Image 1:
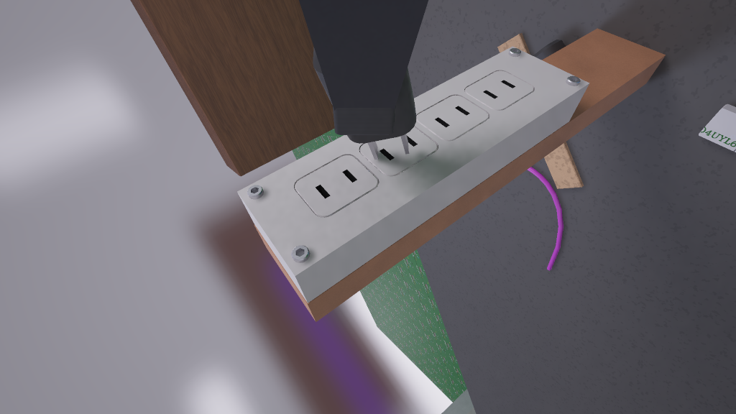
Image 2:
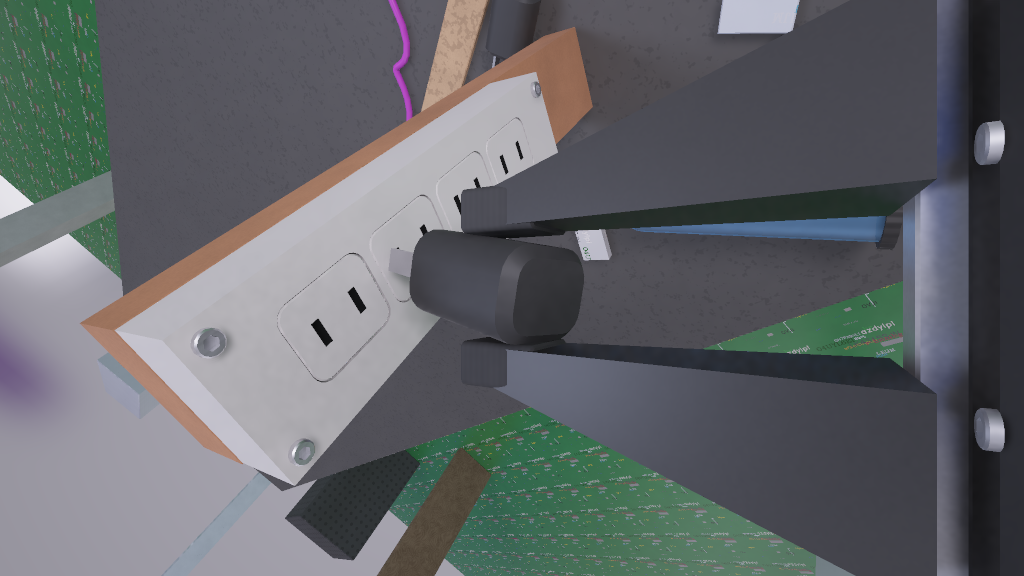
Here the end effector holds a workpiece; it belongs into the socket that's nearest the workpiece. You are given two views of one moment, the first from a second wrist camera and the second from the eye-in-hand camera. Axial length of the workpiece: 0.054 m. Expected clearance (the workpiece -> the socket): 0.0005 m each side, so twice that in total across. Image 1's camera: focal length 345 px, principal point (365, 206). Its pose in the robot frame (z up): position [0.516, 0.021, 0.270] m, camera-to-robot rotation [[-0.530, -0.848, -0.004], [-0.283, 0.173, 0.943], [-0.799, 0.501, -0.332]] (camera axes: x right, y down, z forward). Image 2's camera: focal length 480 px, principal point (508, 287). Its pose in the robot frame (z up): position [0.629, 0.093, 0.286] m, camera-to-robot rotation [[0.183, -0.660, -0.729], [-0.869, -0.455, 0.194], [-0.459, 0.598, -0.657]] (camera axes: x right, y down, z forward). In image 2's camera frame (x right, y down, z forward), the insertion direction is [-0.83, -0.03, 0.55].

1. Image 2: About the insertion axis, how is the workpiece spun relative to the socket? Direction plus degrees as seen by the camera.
CW 37°
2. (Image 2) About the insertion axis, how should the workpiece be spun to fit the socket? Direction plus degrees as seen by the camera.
CCW 37°
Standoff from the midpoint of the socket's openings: 2 mm
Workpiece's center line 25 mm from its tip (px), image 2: (464, 275)
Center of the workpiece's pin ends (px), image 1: (391, 151)
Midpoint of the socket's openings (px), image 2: (414, 247)
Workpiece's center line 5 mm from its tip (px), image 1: (389, 143)
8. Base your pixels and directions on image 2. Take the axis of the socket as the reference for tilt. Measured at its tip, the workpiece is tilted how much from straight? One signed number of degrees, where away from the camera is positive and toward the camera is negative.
+13°
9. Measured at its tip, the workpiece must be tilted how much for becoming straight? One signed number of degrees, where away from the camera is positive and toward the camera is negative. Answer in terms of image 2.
-13°
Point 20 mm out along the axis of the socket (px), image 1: (400, 108)
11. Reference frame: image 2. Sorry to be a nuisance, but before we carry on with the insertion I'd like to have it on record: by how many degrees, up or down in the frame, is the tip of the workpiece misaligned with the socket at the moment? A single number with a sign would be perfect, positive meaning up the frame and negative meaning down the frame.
+8°
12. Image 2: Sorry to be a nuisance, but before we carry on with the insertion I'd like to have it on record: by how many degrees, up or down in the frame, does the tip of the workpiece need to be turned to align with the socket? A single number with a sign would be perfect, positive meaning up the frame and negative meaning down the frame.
-8°
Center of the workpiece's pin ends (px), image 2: (411, 260)
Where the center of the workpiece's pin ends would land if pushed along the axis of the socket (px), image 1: (391, 154)
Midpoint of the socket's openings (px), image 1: (398, 147)
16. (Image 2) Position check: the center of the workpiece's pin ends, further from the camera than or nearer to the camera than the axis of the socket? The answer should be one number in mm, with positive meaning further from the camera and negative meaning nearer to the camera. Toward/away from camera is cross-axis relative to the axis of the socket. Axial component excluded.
-3
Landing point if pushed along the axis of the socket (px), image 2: (406, 260)
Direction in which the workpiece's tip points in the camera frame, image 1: [0.26, 0.45, 0.85]
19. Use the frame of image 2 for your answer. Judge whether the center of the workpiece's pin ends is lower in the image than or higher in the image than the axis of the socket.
Lower
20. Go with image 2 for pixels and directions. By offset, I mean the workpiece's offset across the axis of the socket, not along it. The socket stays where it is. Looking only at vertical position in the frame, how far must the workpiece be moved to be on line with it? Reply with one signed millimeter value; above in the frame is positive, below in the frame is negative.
+4 mm
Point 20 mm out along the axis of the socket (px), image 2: (467, 246)
